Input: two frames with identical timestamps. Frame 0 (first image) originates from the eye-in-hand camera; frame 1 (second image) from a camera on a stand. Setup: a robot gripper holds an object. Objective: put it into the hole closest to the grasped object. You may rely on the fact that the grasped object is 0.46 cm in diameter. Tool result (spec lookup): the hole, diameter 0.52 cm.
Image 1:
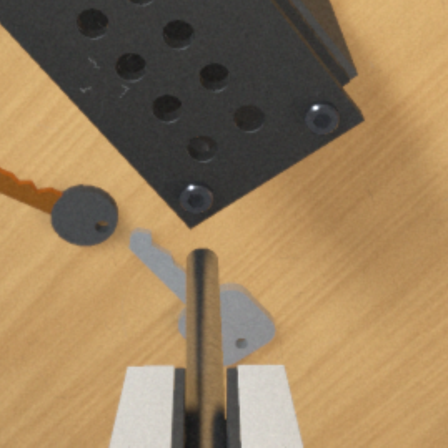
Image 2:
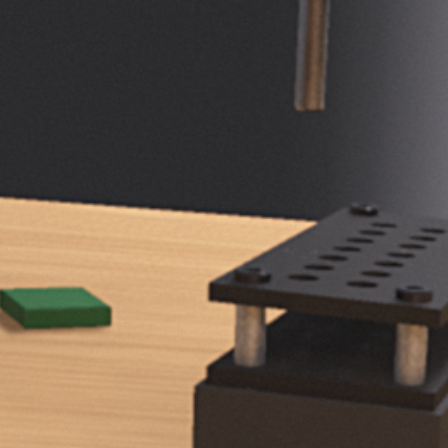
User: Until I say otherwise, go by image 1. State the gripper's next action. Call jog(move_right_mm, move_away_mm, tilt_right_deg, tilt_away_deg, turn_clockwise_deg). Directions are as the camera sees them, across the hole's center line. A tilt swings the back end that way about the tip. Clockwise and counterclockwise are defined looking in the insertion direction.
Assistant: jog(0.2, -0.1, -1, 0, 0)
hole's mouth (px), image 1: (202, 149)
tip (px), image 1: (202, 259)
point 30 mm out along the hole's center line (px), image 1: (203, 270)
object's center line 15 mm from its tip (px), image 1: (204, 342)
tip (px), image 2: (309, 109)
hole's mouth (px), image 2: (302, 277)
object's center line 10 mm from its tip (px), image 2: (312, 46)
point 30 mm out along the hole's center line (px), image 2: (310, 94)
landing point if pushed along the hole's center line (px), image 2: (301, 277)
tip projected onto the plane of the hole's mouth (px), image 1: (201, 149)
